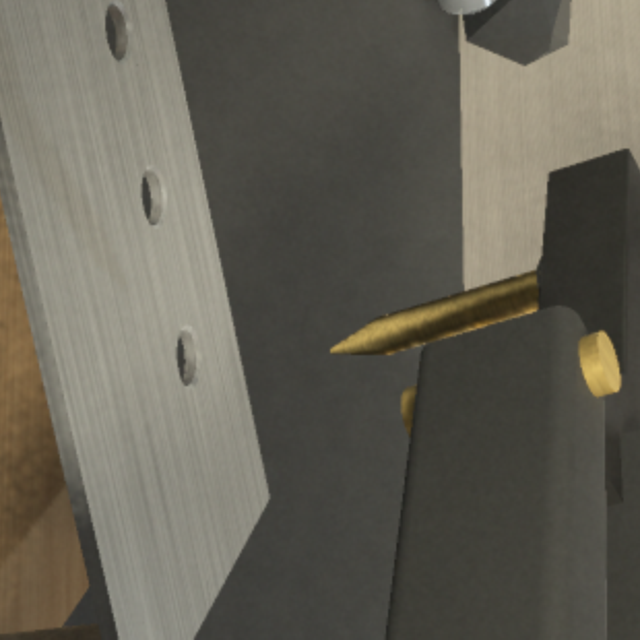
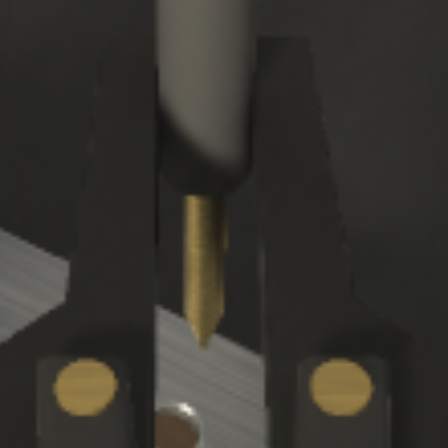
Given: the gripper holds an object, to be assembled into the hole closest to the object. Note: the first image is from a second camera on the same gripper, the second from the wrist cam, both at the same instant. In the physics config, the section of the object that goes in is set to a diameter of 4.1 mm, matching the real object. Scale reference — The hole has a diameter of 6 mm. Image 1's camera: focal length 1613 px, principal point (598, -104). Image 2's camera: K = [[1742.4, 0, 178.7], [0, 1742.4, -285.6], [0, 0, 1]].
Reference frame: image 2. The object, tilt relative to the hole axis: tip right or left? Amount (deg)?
11° right
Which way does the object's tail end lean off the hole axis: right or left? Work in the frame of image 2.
left
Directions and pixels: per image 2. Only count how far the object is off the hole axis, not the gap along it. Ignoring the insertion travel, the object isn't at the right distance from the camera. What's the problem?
It's too close to the camera.
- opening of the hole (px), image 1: (189, 356)
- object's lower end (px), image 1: (331, 351)
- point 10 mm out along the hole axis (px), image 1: (277, 345)
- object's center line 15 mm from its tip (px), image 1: (460, 312)
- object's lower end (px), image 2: (203, 347)
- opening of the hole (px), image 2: (174, 428)
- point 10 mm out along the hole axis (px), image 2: (192, 370)
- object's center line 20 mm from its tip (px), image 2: (205, 211)
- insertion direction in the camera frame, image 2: [-0.20, 0.83, 0.52]
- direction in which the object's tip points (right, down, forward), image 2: [0.00, 0.86, 0.52]
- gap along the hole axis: 16.4 mm
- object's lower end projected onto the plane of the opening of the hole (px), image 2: (172, 444)
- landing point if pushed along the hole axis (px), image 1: (184, 370)
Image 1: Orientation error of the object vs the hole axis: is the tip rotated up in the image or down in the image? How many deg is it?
8° down
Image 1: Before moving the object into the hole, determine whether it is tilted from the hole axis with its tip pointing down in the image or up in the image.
down
